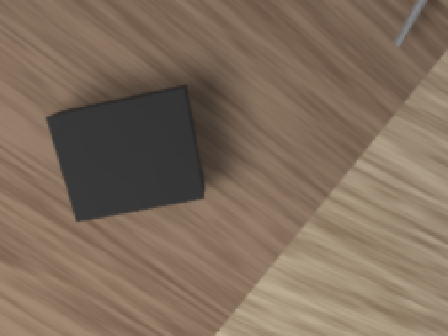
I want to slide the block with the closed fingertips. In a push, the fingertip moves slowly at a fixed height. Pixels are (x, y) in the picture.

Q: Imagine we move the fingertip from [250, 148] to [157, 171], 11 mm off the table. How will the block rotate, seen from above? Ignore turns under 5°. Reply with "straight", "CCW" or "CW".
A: CW
